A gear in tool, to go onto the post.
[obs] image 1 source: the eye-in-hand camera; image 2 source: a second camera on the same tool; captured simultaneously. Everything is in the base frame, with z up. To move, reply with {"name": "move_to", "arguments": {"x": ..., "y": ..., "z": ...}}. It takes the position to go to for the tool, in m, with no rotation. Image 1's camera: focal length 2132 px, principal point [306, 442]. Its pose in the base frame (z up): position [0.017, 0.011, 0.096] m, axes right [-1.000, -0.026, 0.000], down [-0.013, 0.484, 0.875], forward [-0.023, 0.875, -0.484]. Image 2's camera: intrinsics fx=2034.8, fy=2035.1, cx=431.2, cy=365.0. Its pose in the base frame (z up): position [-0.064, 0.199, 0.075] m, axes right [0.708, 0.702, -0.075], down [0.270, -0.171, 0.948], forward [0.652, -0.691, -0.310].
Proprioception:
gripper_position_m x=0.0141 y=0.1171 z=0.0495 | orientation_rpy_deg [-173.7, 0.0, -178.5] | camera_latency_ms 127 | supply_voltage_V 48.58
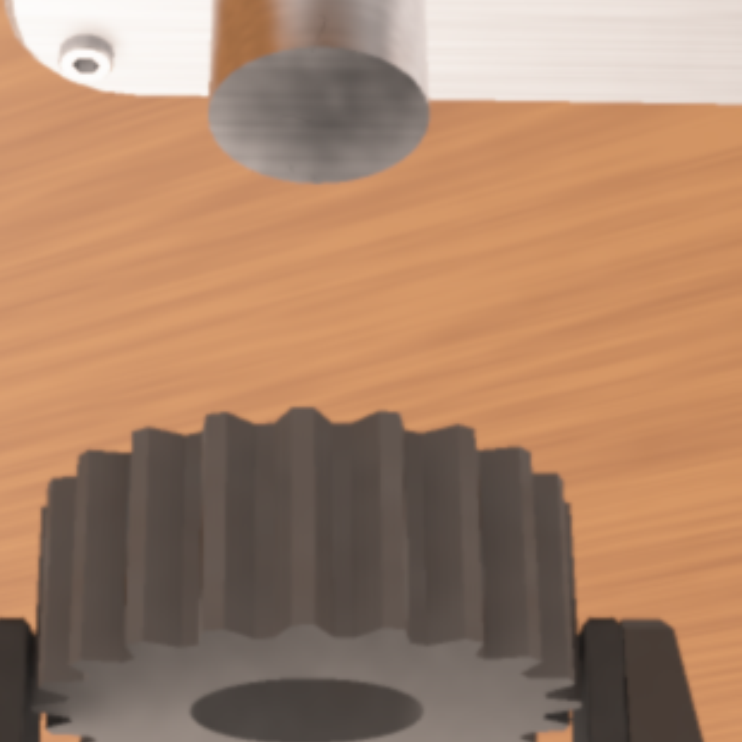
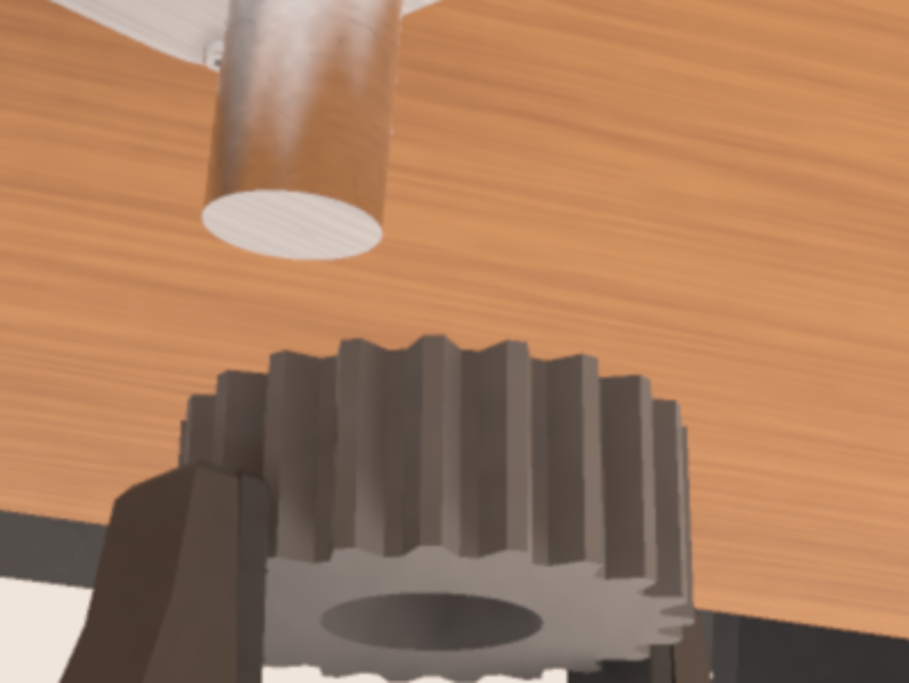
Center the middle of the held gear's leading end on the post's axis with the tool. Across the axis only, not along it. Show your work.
Now at x=0.0141 y=0.1171 z=0.0495
Move by x=-0.0003 y=-0.0146 z=0.0000
x: 0.0141 - 0.0003 = 0.0138
y: 0.1171 - 0.0146 = 0.1025
z: 0.0495 + 0.0000 = 0.0495
So: {"name": "move_to", "arguments": {"x": 0.0138, "y": 0.1025, "z": 0.0495}}

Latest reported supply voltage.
48.58 V
